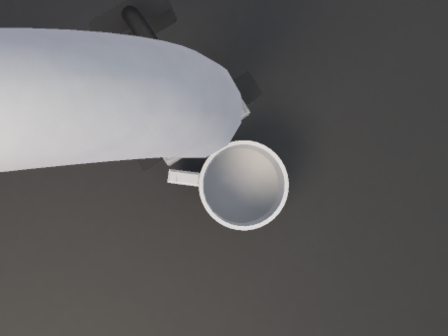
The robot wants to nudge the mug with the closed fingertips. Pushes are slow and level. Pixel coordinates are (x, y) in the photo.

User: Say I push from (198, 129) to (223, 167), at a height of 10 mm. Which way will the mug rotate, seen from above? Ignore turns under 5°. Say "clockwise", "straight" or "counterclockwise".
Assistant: straight

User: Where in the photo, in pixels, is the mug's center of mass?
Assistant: (235, 184)

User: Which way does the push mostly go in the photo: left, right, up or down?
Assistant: down
